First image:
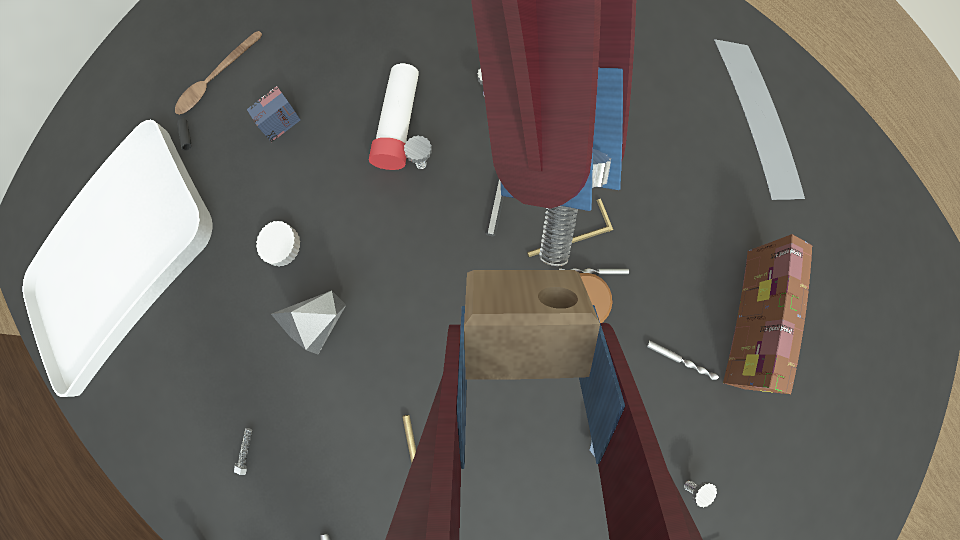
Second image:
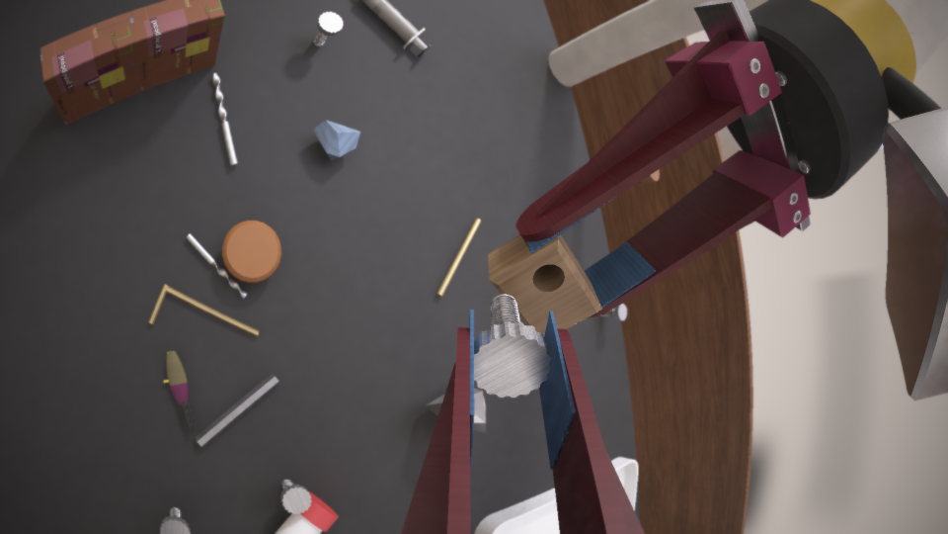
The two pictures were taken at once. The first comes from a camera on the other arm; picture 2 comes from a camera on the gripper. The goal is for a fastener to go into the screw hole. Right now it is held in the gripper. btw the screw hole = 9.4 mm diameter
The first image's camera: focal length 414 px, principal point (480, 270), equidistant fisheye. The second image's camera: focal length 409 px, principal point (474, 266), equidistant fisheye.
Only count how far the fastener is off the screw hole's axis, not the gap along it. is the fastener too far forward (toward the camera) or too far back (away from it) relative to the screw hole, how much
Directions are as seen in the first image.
too far back, 14.8 mm
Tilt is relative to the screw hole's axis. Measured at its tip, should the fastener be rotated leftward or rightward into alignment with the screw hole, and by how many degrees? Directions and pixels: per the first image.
Rightward, 4°
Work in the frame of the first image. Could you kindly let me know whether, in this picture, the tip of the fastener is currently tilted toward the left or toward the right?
The tip is tilted toward the left.
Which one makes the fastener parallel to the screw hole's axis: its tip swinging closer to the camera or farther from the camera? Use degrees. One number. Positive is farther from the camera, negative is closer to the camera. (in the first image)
-1
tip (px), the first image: (553, 259)
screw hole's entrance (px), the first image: (558, 297)
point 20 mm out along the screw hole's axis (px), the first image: (566, 216)
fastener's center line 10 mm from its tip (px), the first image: (559, 224)
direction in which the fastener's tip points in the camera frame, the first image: [-0.07, 0.85, 0.52]
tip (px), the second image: (504, 305)
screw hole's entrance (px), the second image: (548, 278)
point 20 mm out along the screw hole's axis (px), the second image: (561, 320)
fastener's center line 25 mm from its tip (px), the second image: (510, 358)
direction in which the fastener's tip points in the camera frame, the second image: [0.00, -0.43, 0.90]
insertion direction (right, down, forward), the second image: [0.00, -0.50, 0.86]
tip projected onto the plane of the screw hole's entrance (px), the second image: (503, 300)
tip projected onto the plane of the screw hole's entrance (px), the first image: (552, 266)
